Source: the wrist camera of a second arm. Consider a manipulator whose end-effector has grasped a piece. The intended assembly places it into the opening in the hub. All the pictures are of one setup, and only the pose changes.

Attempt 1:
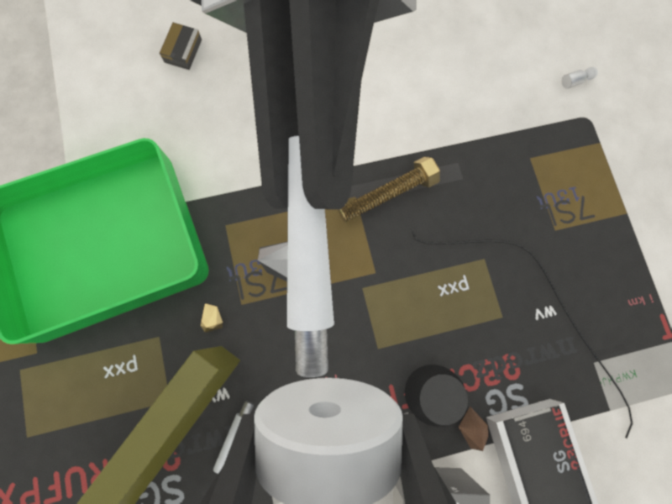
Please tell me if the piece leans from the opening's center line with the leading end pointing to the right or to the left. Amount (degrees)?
Right, 2°
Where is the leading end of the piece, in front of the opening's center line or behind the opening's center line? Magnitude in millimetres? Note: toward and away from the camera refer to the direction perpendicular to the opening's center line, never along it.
In front, 4 mm
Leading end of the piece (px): (312, 371)
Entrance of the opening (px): (324, 409)
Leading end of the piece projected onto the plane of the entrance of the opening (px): (312, 417)

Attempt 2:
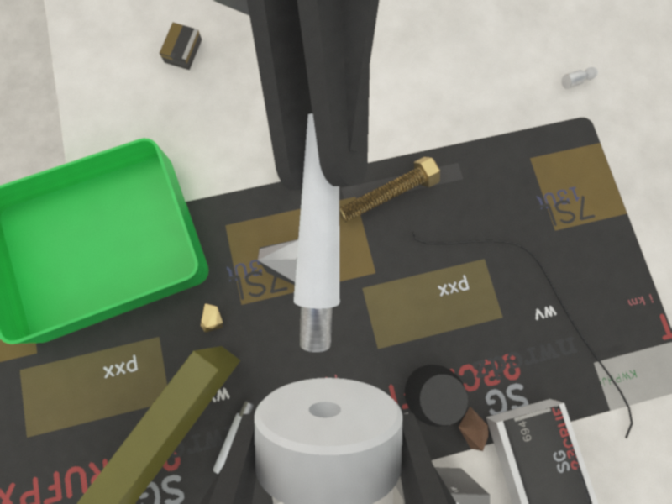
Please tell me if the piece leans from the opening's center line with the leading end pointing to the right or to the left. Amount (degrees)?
Left, 2°
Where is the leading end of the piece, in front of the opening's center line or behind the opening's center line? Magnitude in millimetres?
0 mm
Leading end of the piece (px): (315, 345)
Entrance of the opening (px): (324, 409)
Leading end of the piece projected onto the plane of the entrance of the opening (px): (315, 409)

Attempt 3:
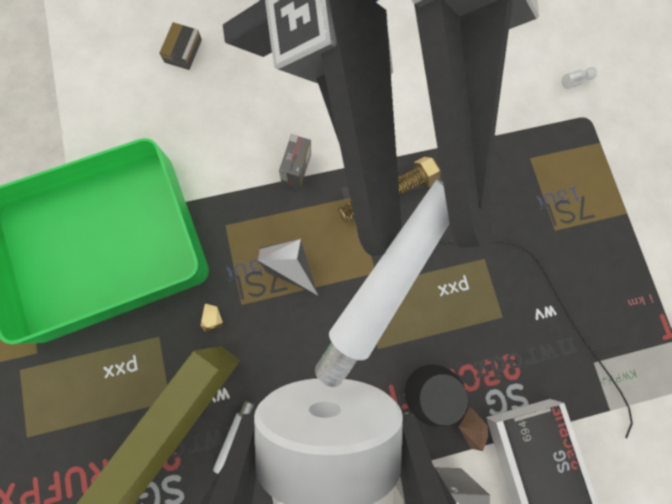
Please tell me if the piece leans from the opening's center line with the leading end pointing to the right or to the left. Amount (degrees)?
Left, 27°
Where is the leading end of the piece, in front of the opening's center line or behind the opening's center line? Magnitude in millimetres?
Behind, 1 mm
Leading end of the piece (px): (328, 375)
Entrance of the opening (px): (324, 409)
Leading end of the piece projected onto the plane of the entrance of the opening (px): (327, 407)

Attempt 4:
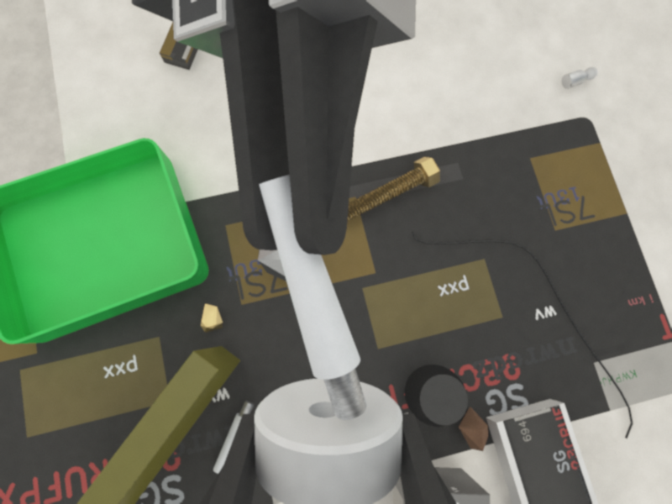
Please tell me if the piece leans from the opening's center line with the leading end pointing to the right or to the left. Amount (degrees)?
Right, 17°
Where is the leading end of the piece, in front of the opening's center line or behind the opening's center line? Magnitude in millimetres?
In front, 10 mm
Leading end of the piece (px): (351, 410)
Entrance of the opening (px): (324, 409)
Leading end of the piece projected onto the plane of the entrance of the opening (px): (351, 428)
